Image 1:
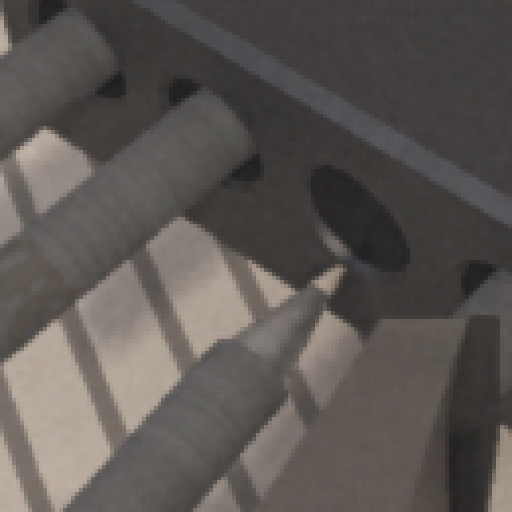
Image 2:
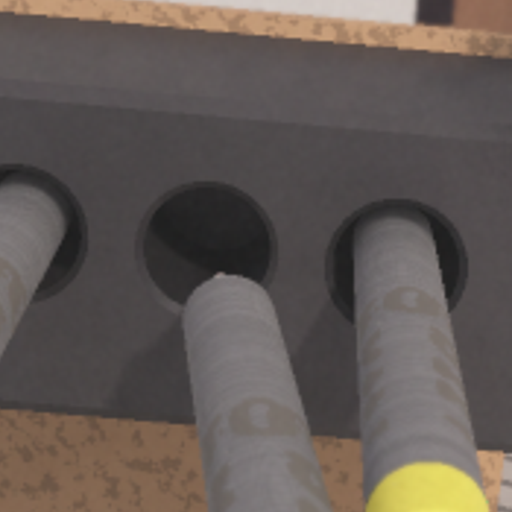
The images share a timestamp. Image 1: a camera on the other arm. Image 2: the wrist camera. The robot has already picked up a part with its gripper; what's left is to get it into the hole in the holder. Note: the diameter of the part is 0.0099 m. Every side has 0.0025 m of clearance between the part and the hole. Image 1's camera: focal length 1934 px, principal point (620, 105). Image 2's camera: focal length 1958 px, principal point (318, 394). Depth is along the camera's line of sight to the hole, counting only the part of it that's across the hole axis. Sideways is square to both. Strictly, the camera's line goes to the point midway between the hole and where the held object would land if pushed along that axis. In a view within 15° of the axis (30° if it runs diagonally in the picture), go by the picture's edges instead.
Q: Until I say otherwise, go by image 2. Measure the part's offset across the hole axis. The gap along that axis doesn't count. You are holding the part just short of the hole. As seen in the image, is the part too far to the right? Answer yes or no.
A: Yes
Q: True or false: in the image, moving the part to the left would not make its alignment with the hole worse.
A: True
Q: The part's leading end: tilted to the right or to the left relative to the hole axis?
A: left
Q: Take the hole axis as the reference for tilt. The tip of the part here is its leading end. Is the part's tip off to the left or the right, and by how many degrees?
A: The left, 6.4°
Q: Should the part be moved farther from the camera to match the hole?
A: No
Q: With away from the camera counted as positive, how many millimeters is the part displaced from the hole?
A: 1 mm
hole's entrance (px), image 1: (353, 225)
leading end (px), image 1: (340, 268)
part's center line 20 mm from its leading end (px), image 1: (228, 396)
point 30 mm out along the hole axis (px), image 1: (159, 400)
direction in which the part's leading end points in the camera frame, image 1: [0.49, -0.62, 0.61]
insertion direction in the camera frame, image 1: [0.59, -0.57, 0.57]
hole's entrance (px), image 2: (206, 251)
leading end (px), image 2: (220, 277)
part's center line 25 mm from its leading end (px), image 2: (234, 344)
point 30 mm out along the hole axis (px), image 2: (189, 326)
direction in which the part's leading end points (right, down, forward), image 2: [-0.11, -0.33, 0.94]
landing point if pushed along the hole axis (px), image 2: (222, 266)
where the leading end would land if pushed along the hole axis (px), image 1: (368, 242)
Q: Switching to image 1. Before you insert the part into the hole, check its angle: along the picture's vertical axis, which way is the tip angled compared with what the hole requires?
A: Up
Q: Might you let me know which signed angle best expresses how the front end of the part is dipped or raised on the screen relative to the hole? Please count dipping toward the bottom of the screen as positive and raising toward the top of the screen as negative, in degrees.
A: -5.5°
